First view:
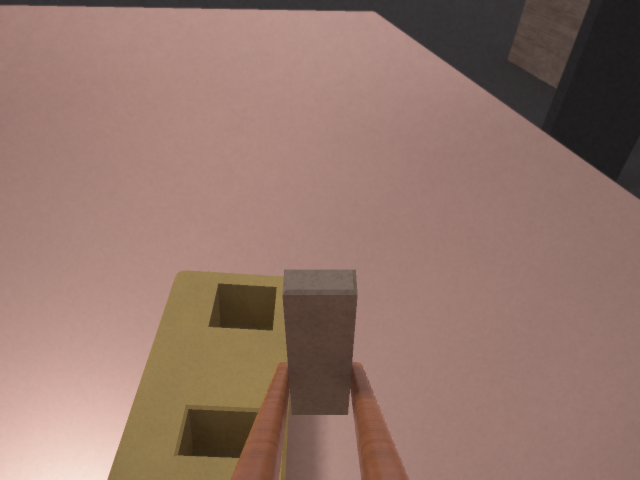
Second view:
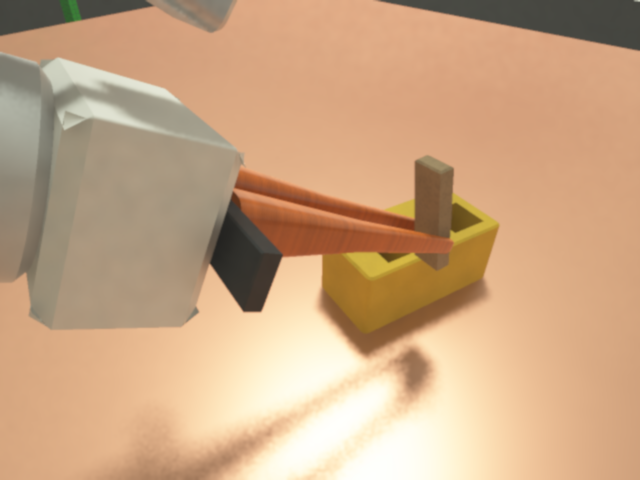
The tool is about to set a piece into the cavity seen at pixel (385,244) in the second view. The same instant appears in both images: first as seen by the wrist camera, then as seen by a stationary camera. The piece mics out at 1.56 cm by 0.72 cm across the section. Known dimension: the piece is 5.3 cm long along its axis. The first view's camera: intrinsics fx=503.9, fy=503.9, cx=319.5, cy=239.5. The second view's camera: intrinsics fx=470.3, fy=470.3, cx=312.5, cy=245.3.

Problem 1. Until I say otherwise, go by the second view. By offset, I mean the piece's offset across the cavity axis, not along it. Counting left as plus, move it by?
23 mm
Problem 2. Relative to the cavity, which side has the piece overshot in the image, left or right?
Right
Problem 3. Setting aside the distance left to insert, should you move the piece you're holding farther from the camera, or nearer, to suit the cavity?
Farther
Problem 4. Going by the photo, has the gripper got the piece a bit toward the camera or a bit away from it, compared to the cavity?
A bit toward the camera, 14 mm.
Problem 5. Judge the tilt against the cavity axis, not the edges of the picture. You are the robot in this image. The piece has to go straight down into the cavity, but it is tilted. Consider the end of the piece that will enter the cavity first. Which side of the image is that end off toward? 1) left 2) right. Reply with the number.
2
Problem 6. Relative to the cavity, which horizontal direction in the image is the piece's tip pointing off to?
Right
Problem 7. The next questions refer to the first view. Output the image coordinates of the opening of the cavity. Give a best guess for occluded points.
[224, 431]
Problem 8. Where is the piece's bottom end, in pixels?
[320, 404]
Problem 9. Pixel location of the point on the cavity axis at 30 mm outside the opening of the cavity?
[220, 361]
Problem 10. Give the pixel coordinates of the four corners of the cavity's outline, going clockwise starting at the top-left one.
[188, 407], [266, 411], [262, 457], [177, 453]
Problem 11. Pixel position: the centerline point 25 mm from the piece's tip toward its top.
[320, 354]
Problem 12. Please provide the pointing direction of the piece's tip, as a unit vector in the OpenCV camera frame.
[0.00, 0.72, 0.69]
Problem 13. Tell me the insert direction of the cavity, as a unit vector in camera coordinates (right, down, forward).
[-0.09, 0.79, 0.61]
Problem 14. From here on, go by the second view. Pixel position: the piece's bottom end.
[431, 261]
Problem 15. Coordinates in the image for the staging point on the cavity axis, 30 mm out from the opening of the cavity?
[392, 195]
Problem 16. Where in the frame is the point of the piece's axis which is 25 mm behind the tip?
[432, 218]
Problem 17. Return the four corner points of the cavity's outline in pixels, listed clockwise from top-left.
[362, 237], [383, 229], [410, 252], [388, 261]
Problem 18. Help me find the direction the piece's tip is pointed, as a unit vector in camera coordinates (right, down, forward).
[0.13, 0.78, 0.61]
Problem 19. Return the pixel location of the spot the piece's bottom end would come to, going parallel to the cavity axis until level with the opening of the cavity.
[429, 270]
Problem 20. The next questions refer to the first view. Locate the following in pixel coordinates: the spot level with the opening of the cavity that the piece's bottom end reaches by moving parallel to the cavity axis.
[318, 416]
